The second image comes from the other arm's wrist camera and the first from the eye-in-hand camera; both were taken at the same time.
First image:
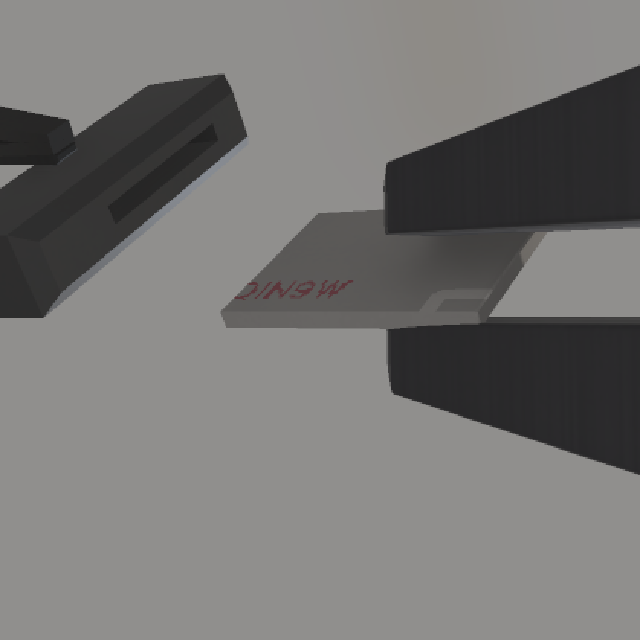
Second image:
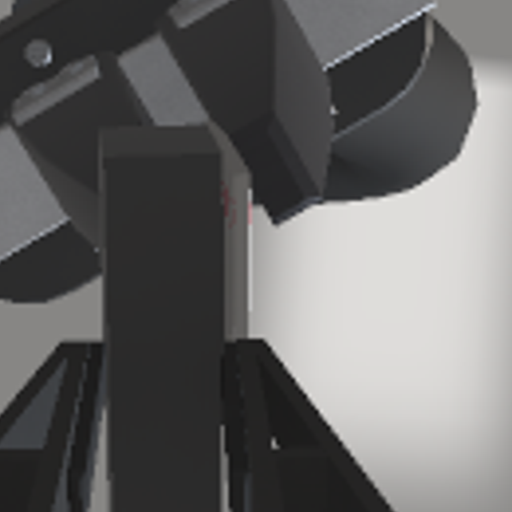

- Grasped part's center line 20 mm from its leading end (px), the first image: (419, 263)
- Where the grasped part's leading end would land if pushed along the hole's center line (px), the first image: (174, 270)
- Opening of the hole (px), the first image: (166, 171)
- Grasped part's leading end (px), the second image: (241, 273)
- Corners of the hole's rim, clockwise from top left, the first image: (107, 206), (212, 123), (218, 140), (115, 224)
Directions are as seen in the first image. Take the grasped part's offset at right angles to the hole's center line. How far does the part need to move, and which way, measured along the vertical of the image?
12.9 mm toward the top
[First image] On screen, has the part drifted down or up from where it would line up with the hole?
Down
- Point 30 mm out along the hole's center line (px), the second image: (135, 282)
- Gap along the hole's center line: 1.55 cm
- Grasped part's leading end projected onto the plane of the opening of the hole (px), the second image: (260, 316)
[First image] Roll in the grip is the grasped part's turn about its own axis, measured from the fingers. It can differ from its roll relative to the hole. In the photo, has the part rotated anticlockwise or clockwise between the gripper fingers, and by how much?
It has rotated 30° anticlockwise between the fingers.
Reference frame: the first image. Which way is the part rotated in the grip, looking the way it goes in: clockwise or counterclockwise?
counterclockwise
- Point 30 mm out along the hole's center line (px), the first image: (369, 151)
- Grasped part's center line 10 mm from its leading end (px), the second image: (230, 249)
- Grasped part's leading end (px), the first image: (273, 267)
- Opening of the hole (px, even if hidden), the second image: (152, 366)
